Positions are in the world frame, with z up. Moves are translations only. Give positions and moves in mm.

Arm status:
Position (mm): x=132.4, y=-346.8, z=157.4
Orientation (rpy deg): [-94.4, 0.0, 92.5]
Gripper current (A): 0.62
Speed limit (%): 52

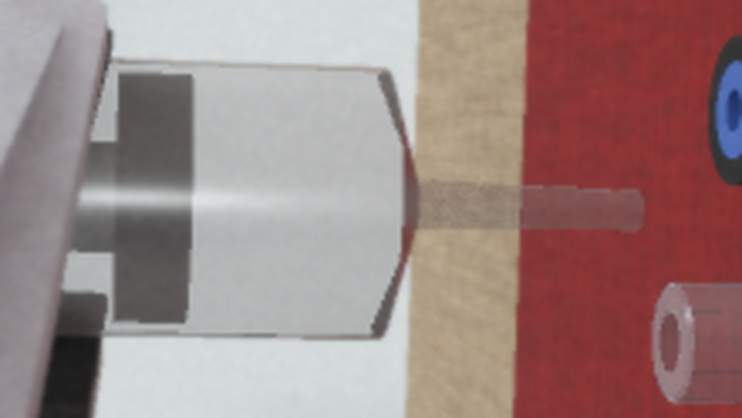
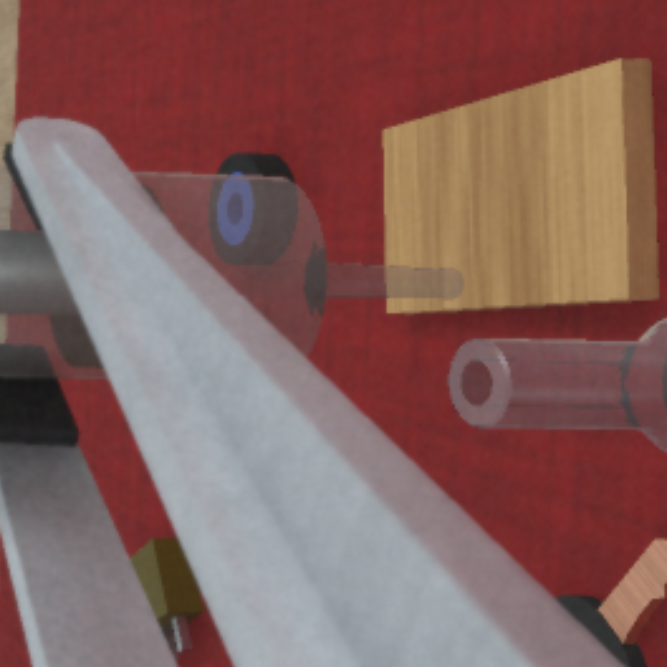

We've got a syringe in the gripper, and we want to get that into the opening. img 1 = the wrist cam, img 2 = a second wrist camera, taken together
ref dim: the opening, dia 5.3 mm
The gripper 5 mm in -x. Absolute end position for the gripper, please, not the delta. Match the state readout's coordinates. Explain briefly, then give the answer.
Now at x=132.4, y=-346.8, z=157.4
Move by x=-5.0, y=0.0, z=0.0
x: 132.4 - 5.0 = 127.4
y: -346.8 + 0.0 = -346.8
z: 157.4 + 0.0 = 157.4
Answer: x=127.4, y=-346.8, z=157.4
